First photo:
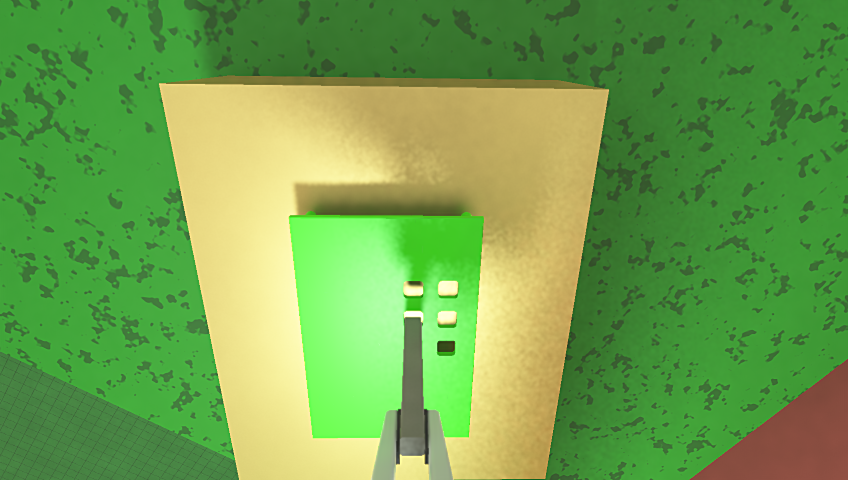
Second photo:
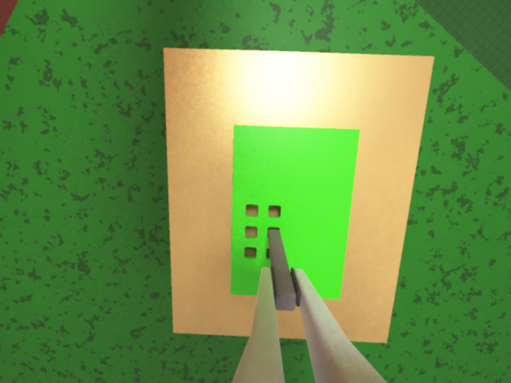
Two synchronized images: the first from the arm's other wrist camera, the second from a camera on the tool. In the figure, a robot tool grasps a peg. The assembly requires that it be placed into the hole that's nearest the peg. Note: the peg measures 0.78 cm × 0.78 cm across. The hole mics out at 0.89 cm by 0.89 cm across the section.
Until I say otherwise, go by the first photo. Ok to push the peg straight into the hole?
Yes. It's lined up and straight, so push it straight in.
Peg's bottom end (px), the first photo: (413, 323)
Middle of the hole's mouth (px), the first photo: (413, 319)
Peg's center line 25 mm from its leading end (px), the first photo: (412, 358)
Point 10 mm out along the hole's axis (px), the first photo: (413, 332)
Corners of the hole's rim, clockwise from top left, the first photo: (403, 311), (423, 311), (422, 328), (403, 328)
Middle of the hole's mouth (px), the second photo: (273, 233)
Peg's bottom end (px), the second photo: (273, 234)
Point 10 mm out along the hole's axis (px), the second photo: (274, 238)
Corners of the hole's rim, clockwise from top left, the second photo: (267, 226), (280, 227), (279, 239), (266, 238)
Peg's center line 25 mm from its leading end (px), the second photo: (276, 250)
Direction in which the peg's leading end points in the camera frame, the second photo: [0.02, -0.17, 0.98]
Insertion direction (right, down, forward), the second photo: [0.02, -0.18, 0.98]
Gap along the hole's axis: 3 mm
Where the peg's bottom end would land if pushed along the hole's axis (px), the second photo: (273, 233)
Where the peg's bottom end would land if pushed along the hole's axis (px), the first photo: (413, 319)
